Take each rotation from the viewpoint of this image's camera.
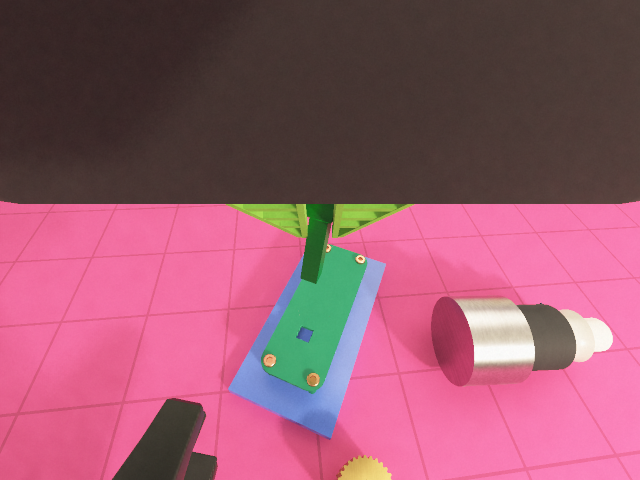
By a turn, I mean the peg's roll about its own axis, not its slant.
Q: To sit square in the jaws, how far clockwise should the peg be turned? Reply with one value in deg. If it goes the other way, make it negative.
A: -19
